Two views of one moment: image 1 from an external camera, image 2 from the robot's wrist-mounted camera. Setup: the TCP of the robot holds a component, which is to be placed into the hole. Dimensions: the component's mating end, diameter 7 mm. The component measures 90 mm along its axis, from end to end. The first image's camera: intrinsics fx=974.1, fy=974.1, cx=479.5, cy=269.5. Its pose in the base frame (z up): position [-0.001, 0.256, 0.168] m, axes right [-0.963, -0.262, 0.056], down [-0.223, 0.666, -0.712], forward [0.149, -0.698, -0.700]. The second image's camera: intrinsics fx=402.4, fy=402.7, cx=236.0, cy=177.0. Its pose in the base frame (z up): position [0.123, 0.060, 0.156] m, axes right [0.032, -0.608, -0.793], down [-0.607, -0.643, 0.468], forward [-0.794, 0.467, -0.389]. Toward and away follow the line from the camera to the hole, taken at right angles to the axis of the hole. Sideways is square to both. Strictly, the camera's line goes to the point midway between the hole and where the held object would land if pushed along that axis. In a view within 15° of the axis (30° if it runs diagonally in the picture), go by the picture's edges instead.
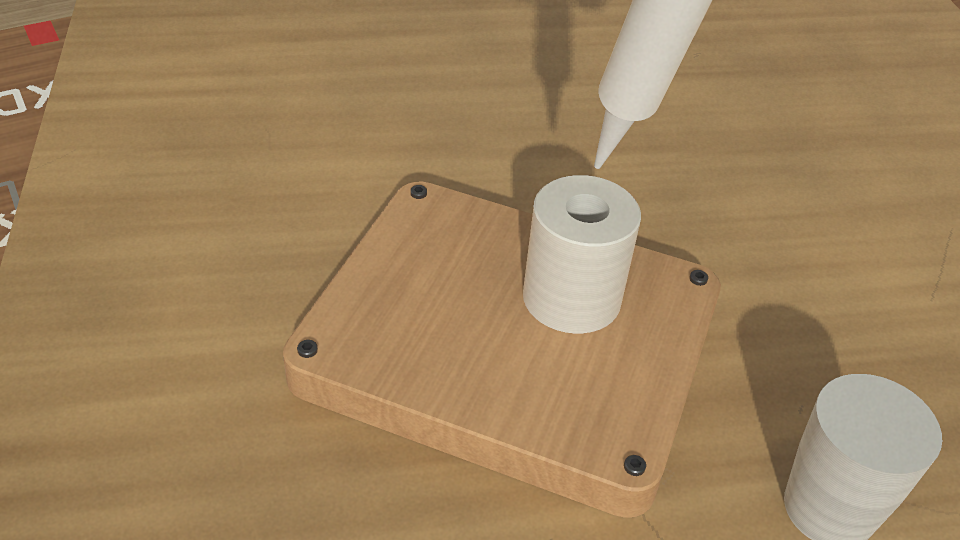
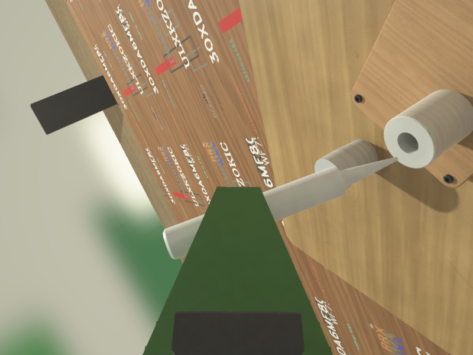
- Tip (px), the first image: (597, 165)
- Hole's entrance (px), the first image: (587, 208)
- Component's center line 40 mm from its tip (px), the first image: (654, 38)
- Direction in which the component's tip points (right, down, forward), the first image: [-0.13, 0.43, 0.89]
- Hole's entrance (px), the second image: (407, 143)
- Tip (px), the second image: (397, 158)
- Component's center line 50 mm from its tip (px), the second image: (273, 205)
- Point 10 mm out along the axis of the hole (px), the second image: (391, 154)
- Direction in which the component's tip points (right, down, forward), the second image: [0.93, -0.34, 0.10]
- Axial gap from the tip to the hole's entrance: 9 mm
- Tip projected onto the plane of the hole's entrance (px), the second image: (412, 147)
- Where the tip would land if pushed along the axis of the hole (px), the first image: (591, 201)
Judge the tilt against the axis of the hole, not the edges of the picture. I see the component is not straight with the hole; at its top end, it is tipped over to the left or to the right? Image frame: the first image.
It is tipped to the right.
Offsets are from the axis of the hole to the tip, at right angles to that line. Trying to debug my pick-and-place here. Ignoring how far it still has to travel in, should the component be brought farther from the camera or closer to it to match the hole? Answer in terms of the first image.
Closer
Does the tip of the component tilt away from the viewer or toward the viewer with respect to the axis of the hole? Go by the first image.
Away
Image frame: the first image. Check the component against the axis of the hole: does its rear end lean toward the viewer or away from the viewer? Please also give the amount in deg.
Toward, 18°
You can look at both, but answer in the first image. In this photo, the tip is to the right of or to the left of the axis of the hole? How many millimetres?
0 mm
